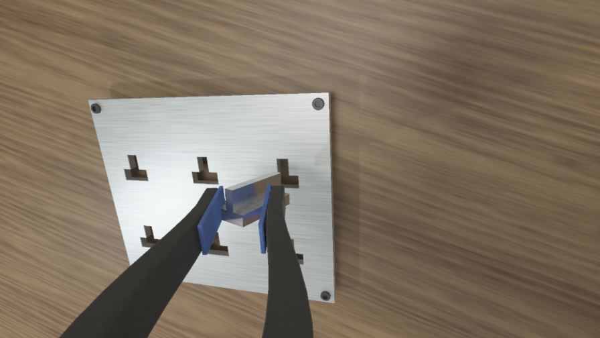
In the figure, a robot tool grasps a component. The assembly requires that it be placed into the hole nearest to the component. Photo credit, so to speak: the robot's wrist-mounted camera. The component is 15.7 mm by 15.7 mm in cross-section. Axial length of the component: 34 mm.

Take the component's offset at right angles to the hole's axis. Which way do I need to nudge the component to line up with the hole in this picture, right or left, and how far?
Left, 4.2 mm
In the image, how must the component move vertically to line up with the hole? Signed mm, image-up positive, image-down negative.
-1.4 mm
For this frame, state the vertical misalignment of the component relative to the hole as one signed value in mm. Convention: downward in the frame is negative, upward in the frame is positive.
+1.4 mm
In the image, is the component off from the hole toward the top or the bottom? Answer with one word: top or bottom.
top
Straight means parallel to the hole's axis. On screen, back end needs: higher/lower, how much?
Lower, 3.7°
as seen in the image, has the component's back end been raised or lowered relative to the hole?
it's been raised.
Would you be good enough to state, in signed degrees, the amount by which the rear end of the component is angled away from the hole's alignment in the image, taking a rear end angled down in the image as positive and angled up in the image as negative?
-3.7°
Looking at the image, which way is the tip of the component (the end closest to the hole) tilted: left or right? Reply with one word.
right
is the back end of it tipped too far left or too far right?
left
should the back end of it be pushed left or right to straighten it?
right
